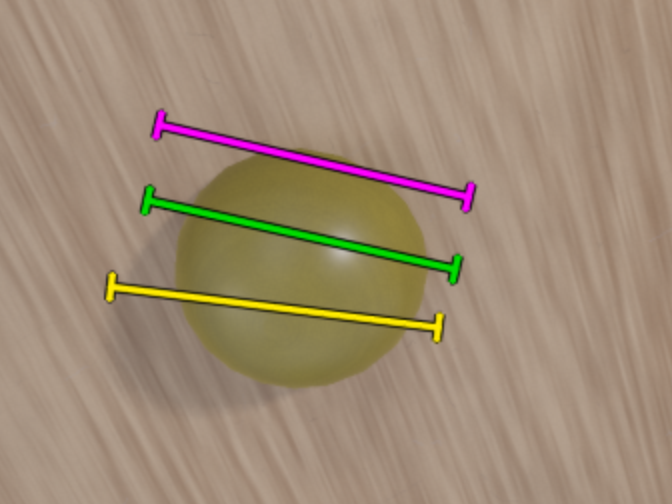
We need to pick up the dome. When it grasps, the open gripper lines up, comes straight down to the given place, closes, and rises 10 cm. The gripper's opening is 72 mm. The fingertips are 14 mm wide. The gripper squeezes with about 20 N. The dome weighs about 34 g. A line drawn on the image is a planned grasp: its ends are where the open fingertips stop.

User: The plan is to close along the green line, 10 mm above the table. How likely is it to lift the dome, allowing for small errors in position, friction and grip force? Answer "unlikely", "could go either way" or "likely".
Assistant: likely
